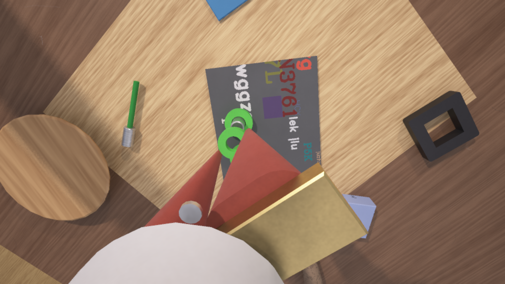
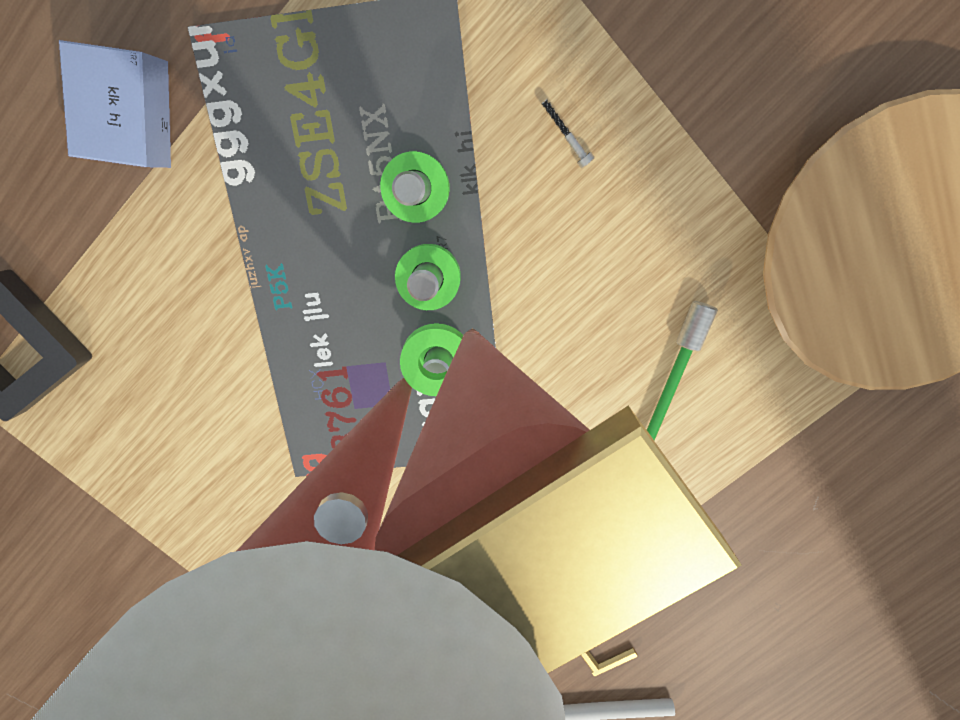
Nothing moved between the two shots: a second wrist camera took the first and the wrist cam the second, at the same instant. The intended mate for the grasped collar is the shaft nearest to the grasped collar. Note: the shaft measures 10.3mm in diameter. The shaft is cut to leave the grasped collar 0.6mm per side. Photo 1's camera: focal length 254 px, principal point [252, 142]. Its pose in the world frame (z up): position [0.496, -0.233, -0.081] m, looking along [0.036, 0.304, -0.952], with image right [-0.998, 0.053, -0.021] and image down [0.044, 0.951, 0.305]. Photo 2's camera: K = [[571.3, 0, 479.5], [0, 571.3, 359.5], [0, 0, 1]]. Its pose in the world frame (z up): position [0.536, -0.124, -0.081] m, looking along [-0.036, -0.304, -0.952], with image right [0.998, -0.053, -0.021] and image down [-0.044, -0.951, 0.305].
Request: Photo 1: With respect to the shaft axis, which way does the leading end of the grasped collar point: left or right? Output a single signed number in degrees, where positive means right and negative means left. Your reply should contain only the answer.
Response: +3
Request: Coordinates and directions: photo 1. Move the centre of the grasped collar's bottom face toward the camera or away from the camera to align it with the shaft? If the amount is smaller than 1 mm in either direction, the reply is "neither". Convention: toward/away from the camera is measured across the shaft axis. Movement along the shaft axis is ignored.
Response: toward
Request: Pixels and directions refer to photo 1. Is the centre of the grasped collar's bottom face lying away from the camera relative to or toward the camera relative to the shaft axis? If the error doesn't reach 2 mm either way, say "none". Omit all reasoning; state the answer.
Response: away
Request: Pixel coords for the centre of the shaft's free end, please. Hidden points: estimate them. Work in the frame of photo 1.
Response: [237, 128]
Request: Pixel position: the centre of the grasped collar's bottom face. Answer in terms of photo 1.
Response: [234, 141]
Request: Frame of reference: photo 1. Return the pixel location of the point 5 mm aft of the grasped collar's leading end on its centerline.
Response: [233, 143]
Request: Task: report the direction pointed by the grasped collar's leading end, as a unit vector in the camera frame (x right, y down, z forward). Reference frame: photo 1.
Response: [0.06, -0.26, 0.96]
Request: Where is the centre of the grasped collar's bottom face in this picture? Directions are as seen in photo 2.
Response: [437, 356]
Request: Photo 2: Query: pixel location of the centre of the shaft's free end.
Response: [435, 374]
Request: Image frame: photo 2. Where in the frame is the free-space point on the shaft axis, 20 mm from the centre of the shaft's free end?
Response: [429, 396]
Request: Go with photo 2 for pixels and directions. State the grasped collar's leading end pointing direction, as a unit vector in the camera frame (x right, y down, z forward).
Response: [-0.01, -0.35, 0.94]
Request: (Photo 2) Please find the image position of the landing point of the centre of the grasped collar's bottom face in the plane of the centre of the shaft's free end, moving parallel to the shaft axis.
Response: [439, 350]
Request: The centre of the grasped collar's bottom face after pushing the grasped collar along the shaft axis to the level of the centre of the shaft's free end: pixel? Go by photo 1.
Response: [235, 139]
